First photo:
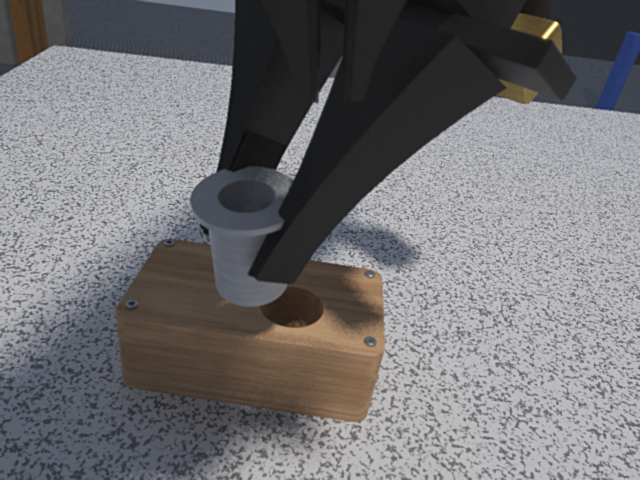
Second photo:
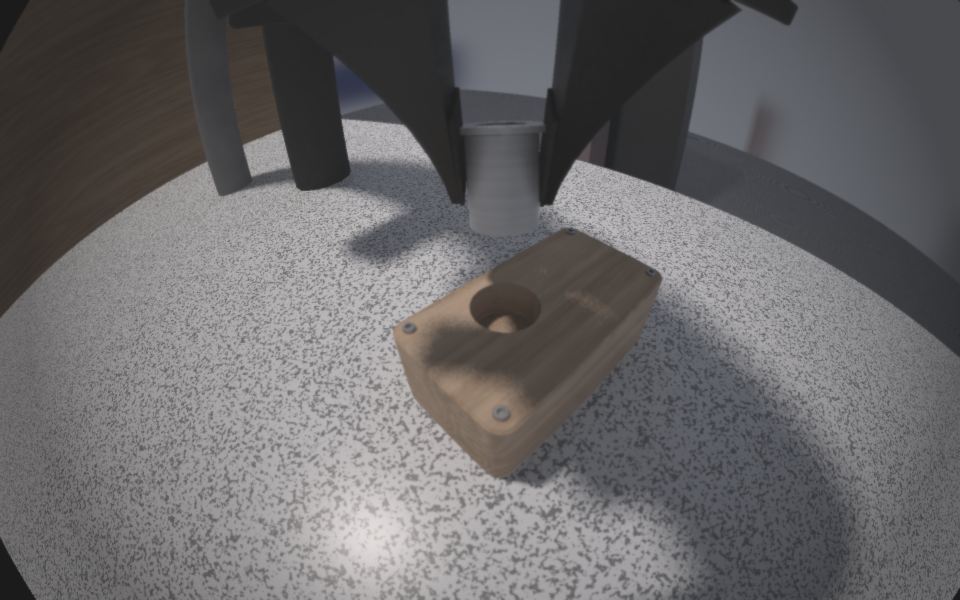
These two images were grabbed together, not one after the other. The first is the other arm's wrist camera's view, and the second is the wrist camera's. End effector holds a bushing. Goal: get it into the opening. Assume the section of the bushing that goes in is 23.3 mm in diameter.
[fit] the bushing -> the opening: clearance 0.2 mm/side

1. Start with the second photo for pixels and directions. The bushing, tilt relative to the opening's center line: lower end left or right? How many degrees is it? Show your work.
Lower end at (504, 223)
30 mm back along its center line: (501, 134)
If it were straight, that would be at (505, 137)
The difference has a component of 4.8 px left
At about 3.31 px/mm, that's 4.8 / 3.31 = 1.5 mm
Its rear end leans asin(1.5 / 30) = 3° that way, so its lower end points right
Answer: Right, 3°
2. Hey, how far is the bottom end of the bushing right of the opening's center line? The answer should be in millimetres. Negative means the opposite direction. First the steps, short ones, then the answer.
Lower end at (504, 223), opening at (505, 305)
Gap along the axis ≈ 19.8 mm
Pushed straight in, it lands at (503, 270)
Its miss has a component of 2.7 px left
Scale that way ≈ 2.87 px/mm
Offset = 2.7 / 2.87 = 0.9 mm
Answer: -0.9
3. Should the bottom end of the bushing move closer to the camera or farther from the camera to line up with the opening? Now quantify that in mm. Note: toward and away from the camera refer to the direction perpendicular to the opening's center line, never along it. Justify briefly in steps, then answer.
The second photo: lower end at (504, 223), opening at (505, 305)
The first photo: lower end at (252, 280), opening at (291, 306)
Let g be the gap along the axis, d the offset away from the second photo's camera, and s the offset to the right in the second photo
s ≈ -0.9 mm
In the second photo it looks 27.7 mm out along the axis: 0.73 g + 0.68 d = 27.7
In the first photo it looks 6.7 mm out along the axis: 0.77 g - 0.42 d + 0.48 s = 6.7
Solving: g = 19.9 mm, d = 19.4 mm
Answer: Closer, 19.4 mm
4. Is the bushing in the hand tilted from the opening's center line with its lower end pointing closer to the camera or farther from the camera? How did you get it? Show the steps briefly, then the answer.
Lower end at (504, 223)
30 mm back along its center line: (501, 134)
If it were straight, that would be at (505, 137)
The difference has a component of 3.8 px farther from the camera
At about 0.8 px/mm, that's 3.8 / 0.8 = 4.7 mm
Its rear end leans asin(4.7 / 30) = 9° that way, so its lower end points closer to the camera
Answer: Closer
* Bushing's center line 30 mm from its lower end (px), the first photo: (247, 205)
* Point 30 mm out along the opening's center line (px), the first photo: (300, 237)
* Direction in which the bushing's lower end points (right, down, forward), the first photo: [-0.04, 0.76, 0.65]
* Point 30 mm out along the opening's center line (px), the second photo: (507, 225)
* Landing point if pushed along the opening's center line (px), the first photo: (248, 325)
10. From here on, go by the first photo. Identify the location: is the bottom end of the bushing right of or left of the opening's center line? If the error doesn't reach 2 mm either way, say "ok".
Left
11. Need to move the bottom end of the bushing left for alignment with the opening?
No
